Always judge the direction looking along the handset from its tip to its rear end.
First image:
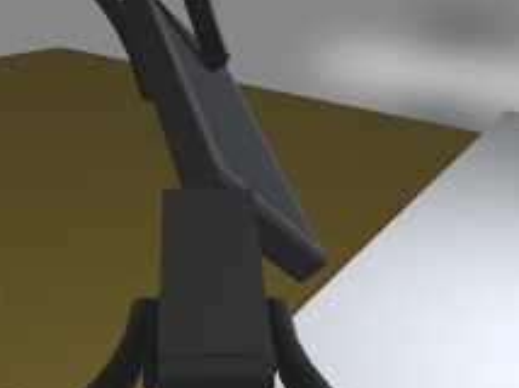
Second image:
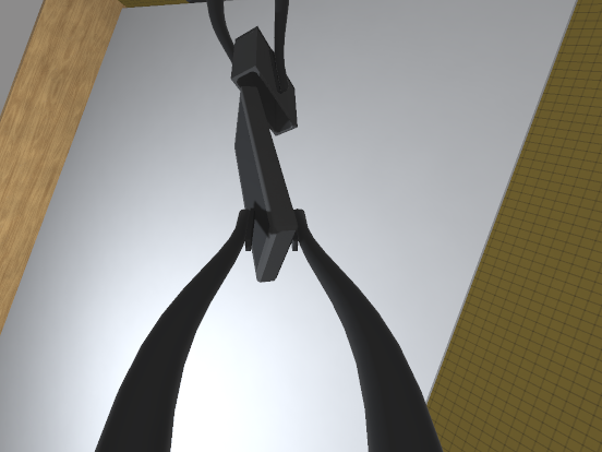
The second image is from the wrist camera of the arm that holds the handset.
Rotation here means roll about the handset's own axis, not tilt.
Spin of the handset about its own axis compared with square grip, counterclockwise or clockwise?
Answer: Counterclockwise
